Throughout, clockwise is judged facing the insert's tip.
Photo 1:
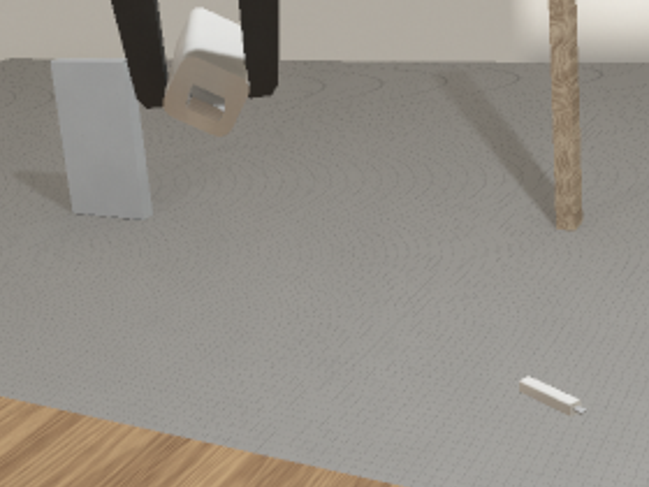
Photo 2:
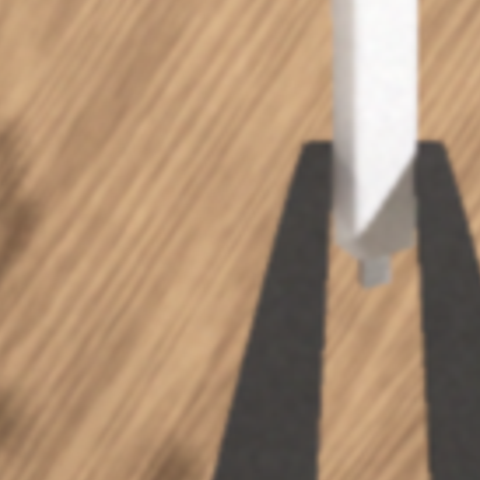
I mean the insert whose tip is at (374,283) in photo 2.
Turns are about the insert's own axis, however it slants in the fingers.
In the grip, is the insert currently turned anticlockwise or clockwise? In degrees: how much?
31.1° clockwise
